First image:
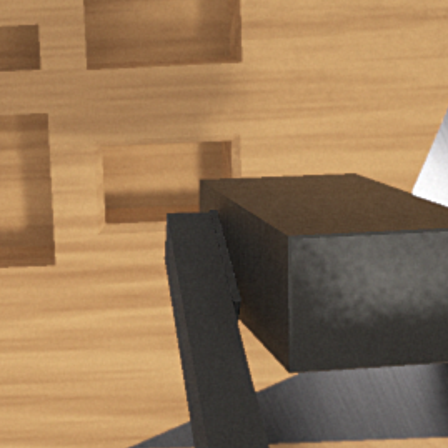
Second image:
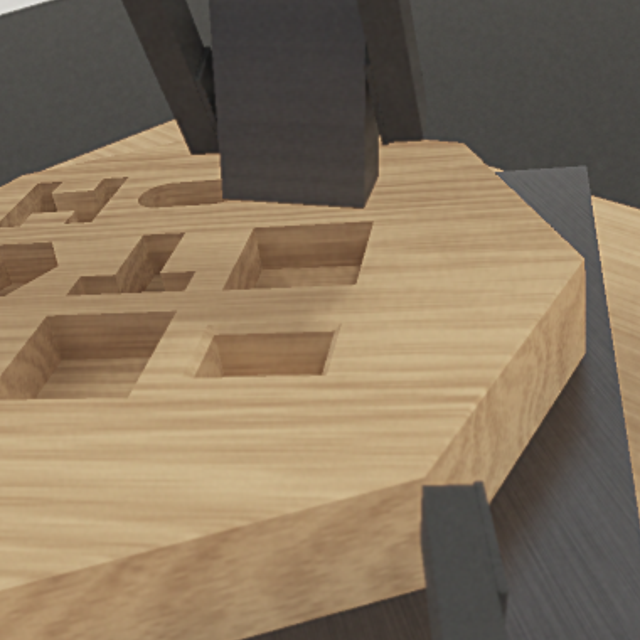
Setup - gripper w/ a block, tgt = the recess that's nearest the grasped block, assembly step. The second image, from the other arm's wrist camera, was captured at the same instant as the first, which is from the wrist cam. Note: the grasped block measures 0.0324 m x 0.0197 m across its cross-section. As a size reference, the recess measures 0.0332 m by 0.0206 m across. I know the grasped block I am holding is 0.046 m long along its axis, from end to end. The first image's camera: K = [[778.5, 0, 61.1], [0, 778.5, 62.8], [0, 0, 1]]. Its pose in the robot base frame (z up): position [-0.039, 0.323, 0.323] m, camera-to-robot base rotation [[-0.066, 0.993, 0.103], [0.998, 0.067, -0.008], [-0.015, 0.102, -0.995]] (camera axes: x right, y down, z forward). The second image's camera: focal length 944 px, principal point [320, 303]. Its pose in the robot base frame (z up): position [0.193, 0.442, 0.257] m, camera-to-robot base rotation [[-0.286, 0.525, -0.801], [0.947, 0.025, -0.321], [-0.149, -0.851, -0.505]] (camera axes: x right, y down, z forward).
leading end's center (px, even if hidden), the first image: [277, 224]
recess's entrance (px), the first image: [168, 184]
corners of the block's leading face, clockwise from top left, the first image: [200, 181], [352, 174], [353, 267], [201, 275]
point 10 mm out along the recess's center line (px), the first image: [173, 195]
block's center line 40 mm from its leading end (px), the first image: [378, 287]
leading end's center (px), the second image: [302, 189]
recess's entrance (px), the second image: [263, 348]
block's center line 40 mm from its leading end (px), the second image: [297, 10]
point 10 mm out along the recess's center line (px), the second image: [256, 315]
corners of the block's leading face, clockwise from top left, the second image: [248, 170], [376, 178], [362, 209], [224, 199]
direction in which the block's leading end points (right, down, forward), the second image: [0.02, 0.88, 0.47]
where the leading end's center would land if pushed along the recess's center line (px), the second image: [329, 342]
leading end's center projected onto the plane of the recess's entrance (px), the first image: [234, 173]

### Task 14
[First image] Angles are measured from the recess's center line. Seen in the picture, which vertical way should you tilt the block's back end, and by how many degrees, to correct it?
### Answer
Down, 4.2°

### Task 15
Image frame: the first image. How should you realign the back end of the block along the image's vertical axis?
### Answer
Tilt it down

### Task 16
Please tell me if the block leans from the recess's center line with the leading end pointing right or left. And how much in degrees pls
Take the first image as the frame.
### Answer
left, 6.8 degrees

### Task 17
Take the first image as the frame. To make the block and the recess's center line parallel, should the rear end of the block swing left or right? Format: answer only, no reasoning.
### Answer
left

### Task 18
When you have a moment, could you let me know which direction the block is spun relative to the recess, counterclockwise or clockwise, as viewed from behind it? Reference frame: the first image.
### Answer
Clockwise

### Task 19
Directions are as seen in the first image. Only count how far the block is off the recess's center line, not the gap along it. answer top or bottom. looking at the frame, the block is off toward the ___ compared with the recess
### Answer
top

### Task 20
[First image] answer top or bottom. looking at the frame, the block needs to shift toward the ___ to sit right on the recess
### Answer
bottom

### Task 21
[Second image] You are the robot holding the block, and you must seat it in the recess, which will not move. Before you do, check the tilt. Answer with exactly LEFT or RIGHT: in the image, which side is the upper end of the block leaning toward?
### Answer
RIGHT

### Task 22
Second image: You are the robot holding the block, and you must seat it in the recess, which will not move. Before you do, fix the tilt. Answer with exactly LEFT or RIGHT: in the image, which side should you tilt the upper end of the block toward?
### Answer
LEFT
